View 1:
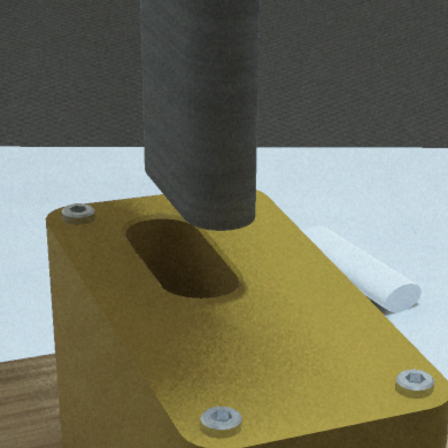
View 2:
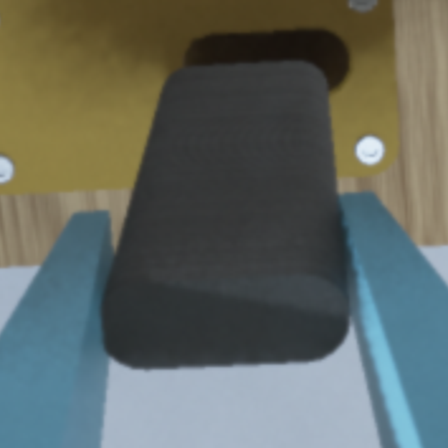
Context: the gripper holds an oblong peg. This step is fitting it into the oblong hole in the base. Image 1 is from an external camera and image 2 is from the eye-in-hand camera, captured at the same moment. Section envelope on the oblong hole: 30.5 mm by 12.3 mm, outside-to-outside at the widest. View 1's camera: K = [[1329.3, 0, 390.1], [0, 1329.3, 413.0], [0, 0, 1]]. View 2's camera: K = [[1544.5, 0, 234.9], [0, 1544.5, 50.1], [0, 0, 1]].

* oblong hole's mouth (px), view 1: (180, 253)
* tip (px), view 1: (198, 192)
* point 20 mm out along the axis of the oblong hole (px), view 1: (179, 135)
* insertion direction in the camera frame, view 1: [-0.07, 0.84, 0.53]
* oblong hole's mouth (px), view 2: (265, 65)
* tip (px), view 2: (244, 93)
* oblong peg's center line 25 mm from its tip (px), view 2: (240, 137)
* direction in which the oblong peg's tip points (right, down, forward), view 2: [0.03, -0.25, 0.97]
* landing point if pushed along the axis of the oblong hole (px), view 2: (246, 75)
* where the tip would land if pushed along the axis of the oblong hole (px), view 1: (198, 261)
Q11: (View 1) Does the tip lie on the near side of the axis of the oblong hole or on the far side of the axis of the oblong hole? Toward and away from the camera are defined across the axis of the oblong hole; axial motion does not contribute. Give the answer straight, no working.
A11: near side
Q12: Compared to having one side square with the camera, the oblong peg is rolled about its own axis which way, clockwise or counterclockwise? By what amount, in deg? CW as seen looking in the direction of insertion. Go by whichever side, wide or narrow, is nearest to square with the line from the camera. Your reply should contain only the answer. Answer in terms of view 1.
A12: counterclockwise, 20°
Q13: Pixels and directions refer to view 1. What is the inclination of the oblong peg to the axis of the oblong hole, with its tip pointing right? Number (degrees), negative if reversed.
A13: 0
